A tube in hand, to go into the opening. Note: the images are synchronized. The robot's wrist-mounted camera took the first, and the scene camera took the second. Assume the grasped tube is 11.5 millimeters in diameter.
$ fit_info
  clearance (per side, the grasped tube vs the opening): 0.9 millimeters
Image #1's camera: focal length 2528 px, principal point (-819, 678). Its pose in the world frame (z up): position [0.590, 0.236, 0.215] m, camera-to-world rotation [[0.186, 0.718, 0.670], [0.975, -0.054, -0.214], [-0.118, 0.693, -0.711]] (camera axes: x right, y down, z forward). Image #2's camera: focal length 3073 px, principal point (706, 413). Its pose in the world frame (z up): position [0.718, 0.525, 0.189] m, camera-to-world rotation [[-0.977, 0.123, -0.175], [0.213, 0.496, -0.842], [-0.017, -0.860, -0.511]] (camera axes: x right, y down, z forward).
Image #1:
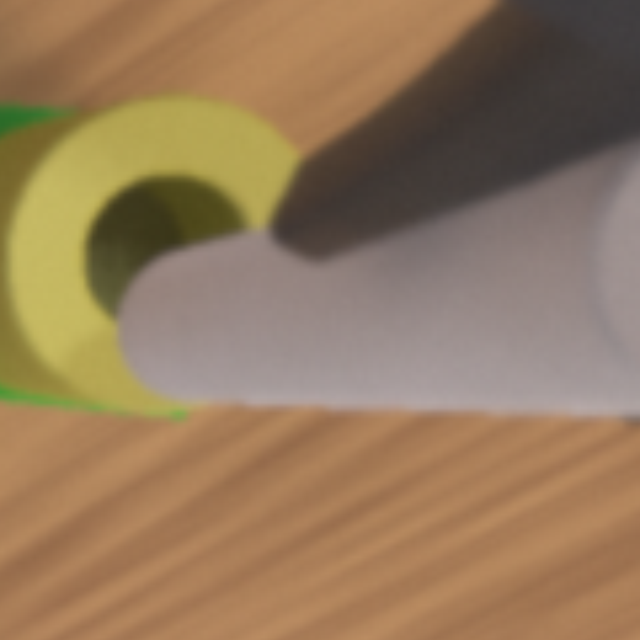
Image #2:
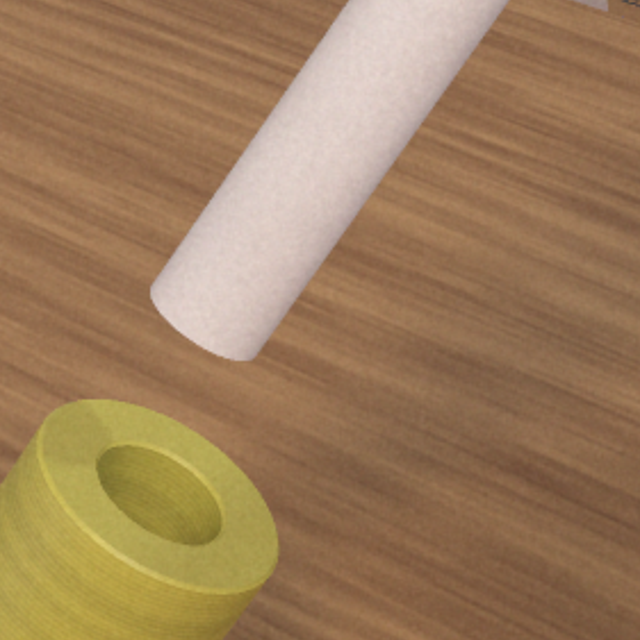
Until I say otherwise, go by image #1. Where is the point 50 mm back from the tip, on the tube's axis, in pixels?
(368, 304)
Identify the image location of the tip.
(197, 325)
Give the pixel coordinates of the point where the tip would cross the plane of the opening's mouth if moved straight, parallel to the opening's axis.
(130, 322)
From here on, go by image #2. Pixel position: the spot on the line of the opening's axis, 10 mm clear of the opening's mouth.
(214, 417)
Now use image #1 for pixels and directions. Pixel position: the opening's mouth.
(166, 254)
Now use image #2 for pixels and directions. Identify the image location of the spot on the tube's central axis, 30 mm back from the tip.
(382, 66)
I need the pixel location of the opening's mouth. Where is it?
(162, 491)
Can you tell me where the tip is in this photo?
(204, 320)
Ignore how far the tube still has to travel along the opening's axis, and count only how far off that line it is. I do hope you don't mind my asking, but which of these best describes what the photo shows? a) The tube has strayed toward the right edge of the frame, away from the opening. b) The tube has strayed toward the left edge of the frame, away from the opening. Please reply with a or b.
b
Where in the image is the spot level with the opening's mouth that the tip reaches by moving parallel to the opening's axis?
(113, 451)
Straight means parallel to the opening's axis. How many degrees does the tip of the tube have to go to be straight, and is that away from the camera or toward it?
7°, away from the camera
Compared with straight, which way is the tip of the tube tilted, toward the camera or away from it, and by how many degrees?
Toward the camera, 7°
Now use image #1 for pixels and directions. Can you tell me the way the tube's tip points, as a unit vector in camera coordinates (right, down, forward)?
[0.20, -0.11, 0.97]
